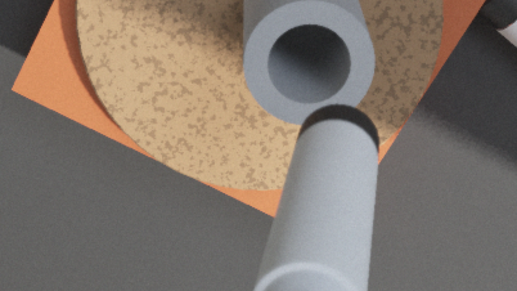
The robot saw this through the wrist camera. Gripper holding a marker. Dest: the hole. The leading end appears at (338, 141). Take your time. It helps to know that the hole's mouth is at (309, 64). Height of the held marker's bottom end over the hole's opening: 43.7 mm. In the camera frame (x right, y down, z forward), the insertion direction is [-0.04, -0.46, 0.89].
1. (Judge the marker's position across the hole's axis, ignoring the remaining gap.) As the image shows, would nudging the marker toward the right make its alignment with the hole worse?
Yes

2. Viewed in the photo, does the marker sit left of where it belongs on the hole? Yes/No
No

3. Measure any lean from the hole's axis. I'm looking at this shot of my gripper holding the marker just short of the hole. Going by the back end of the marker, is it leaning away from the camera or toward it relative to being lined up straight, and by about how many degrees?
Toward the camera, 5°

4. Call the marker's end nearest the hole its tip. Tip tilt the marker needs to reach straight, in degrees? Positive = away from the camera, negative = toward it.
-5°

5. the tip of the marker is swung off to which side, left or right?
right

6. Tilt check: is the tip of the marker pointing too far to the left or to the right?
right

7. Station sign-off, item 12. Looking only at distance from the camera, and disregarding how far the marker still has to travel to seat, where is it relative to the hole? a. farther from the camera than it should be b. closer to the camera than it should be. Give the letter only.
a

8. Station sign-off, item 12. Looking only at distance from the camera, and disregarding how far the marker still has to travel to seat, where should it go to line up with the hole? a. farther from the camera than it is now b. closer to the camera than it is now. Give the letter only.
b

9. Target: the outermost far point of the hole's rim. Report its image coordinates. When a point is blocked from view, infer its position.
(315, 102)

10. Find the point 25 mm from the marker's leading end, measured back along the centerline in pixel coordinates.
(330, 184)

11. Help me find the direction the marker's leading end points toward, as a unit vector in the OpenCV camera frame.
[0.10, -0.40, 0.91]

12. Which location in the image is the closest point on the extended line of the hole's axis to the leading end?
(319, 132)

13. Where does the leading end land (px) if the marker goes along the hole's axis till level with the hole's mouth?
(325, 73)

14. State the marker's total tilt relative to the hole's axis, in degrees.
9
